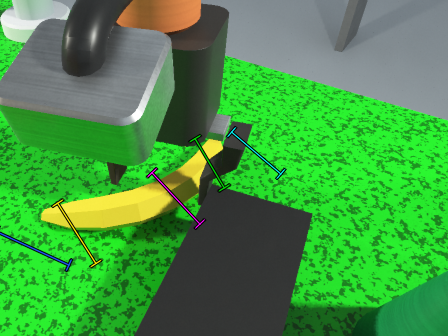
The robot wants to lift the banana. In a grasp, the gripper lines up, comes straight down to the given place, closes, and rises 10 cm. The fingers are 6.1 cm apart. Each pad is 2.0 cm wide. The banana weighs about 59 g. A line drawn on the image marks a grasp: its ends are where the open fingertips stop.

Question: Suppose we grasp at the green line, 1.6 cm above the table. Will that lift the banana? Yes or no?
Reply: No
